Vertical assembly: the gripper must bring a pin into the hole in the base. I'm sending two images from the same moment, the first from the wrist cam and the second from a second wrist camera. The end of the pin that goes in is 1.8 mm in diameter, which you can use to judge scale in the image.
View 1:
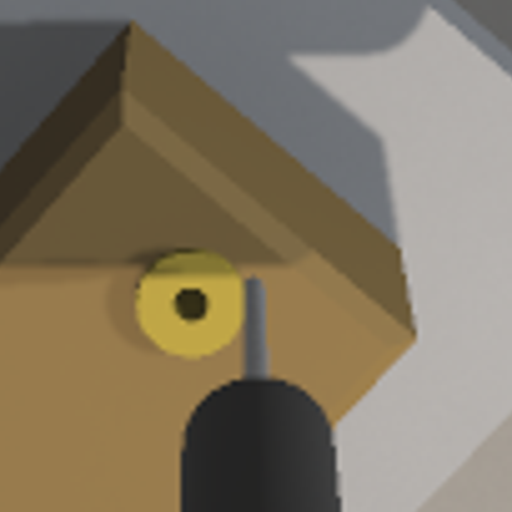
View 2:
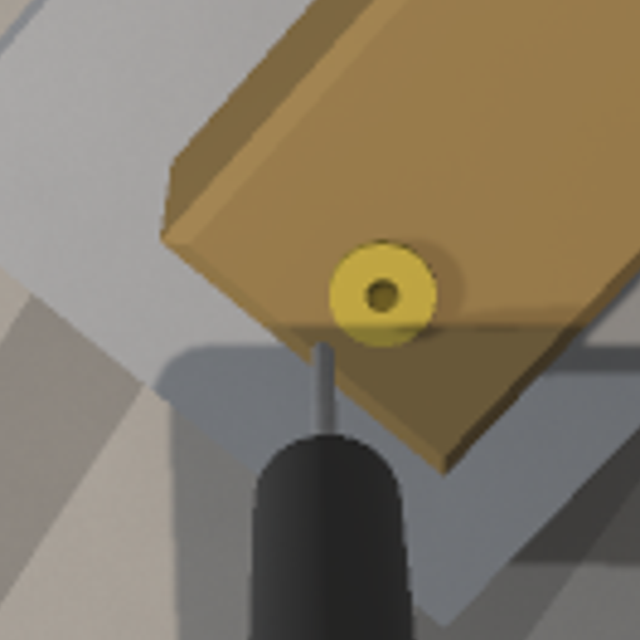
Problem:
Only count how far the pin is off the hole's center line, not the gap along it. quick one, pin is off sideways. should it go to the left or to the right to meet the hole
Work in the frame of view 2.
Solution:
to the right
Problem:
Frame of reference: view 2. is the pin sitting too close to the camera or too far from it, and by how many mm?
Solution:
too far from the camera, 2.8 mm
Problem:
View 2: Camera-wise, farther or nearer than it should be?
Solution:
Farther
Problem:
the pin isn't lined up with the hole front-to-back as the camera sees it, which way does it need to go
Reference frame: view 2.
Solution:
forward, toward the camera
